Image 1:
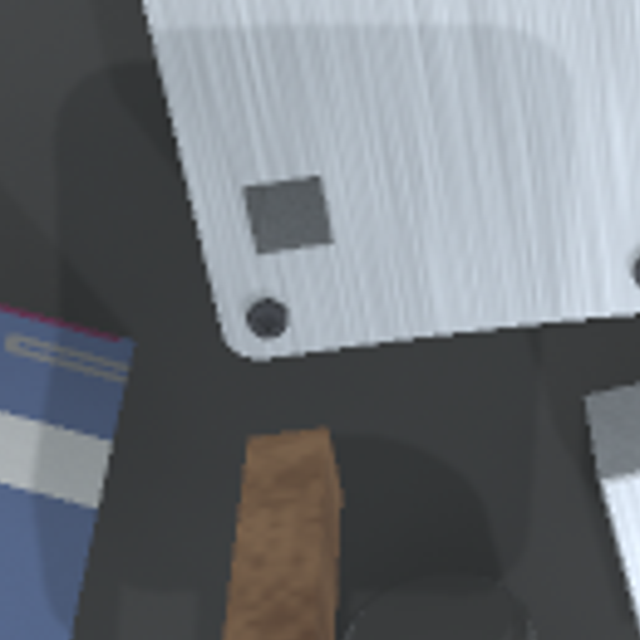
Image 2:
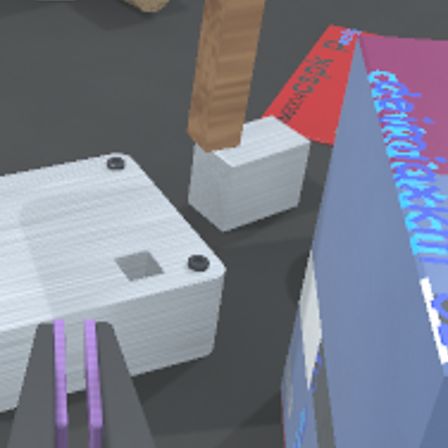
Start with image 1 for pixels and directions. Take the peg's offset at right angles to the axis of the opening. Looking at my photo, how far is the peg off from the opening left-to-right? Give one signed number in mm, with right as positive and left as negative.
+3.1 mm
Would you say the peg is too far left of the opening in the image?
No
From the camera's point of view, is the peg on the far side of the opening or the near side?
The far side
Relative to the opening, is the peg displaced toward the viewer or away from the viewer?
Away from the viewer
